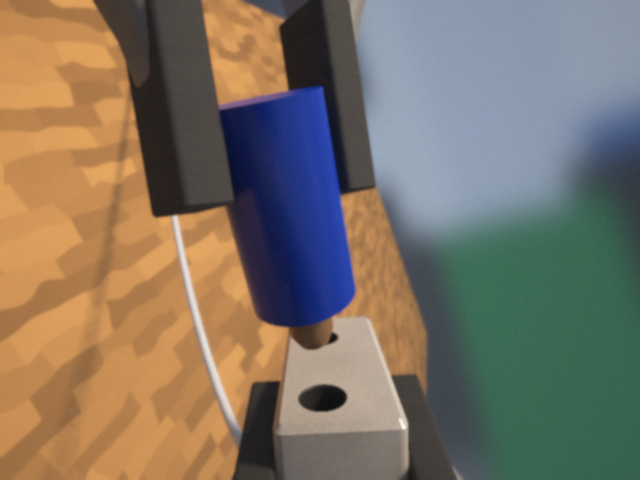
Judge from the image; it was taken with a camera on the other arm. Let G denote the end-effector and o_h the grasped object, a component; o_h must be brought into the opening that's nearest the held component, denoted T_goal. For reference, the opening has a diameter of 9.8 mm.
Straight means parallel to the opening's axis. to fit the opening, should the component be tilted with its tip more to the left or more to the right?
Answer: left
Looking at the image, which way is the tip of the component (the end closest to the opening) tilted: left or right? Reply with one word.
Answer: right
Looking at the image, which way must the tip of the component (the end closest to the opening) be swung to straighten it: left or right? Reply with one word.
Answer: left
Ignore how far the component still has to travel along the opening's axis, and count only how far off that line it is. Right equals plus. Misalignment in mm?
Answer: -1.2 mm
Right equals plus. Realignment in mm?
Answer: 1.2 mm
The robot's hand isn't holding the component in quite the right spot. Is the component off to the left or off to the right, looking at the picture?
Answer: It's off to the left.
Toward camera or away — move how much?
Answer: 1.4 mm toward the camera.
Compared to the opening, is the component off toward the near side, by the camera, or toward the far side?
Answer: Toward the far side, 1.4 mm.
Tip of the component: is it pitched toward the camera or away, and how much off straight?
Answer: Away, 12.9°
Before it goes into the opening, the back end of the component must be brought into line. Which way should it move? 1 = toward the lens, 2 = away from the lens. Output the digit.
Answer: 2
